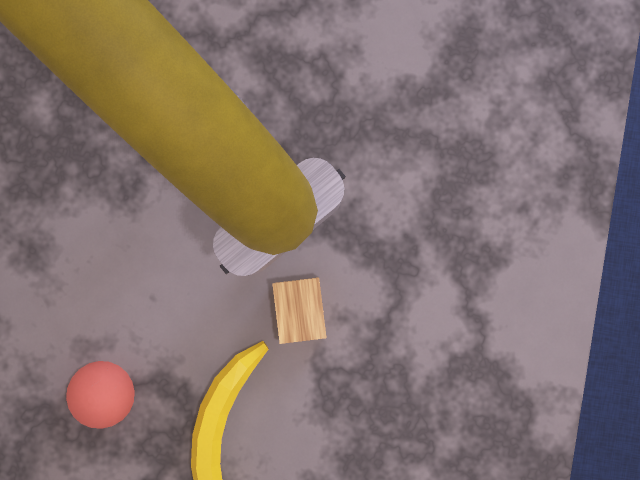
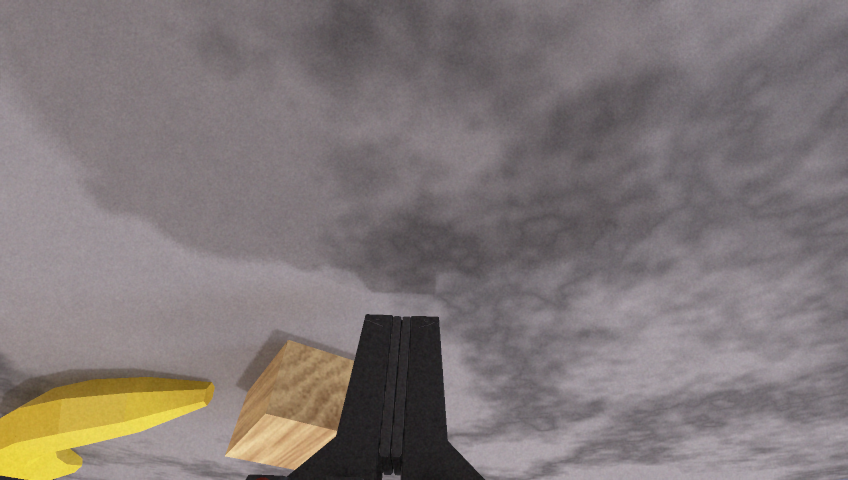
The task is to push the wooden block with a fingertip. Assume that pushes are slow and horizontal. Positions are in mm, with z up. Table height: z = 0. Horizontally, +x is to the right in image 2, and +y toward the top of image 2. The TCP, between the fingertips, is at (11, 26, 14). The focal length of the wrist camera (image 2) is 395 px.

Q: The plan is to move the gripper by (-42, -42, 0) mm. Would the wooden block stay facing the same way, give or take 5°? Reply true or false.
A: false

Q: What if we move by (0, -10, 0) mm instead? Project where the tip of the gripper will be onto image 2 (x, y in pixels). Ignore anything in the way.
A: (404, 348)
